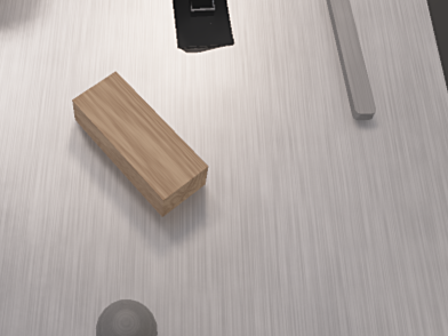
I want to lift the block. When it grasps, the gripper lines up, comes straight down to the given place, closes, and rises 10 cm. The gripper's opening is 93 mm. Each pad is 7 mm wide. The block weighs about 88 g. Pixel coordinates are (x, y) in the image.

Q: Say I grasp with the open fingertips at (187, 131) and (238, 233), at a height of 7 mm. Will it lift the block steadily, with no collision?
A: No.
